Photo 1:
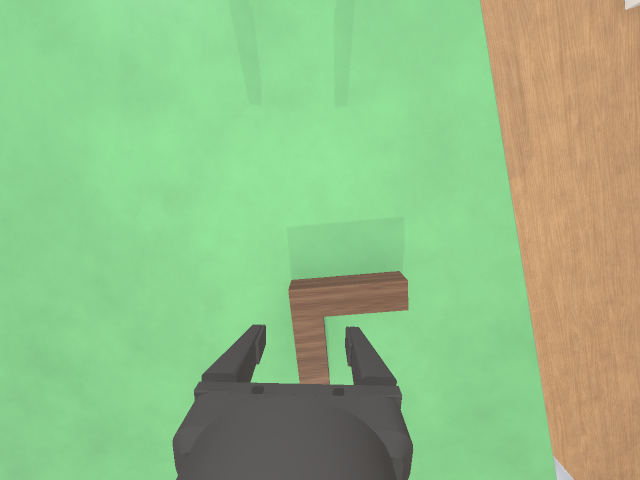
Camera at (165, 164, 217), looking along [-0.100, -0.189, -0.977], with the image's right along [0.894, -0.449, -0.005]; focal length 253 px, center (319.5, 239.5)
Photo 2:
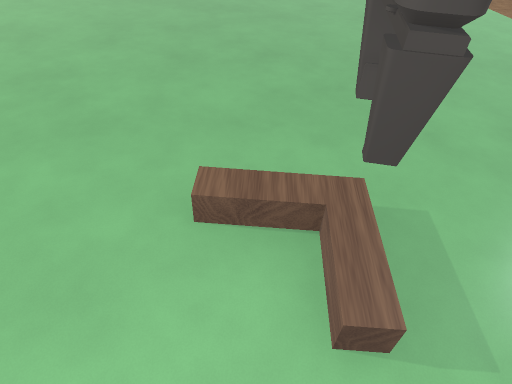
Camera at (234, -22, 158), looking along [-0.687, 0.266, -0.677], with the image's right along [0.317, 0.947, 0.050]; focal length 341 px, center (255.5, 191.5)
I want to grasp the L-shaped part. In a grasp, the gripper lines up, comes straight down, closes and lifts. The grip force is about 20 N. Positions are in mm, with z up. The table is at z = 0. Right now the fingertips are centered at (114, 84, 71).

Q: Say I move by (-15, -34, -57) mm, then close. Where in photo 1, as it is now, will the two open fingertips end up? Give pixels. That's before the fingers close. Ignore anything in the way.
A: (283, 334) and (340, 335)

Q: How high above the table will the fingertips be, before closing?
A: 14 mm

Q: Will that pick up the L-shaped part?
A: Yes
